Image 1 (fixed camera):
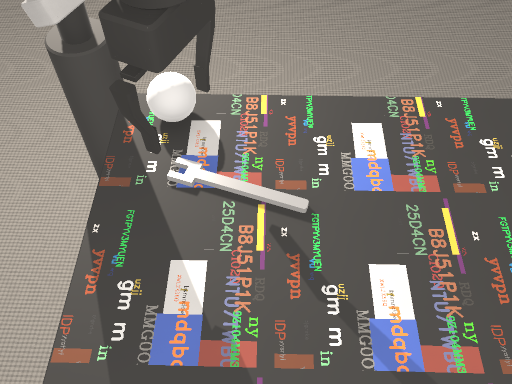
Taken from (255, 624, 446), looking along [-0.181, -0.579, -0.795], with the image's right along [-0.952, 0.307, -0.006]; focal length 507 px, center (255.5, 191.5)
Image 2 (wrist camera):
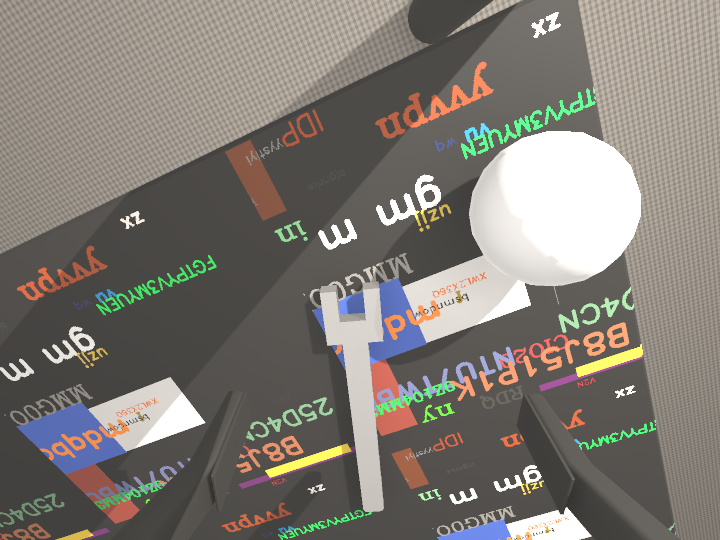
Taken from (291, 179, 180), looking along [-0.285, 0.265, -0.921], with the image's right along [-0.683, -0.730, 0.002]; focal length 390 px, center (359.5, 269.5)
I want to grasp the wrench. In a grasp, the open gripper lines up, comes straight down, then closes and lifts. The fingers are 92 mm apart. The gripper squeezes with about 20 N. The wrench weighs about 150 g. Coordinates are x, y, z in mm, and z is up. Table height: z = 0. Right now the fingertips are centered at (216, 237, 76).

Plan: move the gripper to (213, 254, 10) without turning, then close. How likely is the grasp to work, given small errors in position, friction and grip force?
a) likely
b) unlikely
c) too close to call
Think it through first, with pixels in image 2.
Open fingertips: (266, 336) and (447, 338)
Their height above the table: 10 mm
Way in: clear.
Between the pads: nothing. They close 3 mm short of it.
Answer: b

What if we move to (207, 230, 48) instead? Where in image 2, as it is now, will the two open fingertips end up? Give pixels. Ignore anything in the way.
(296, 361) and (522, 364)
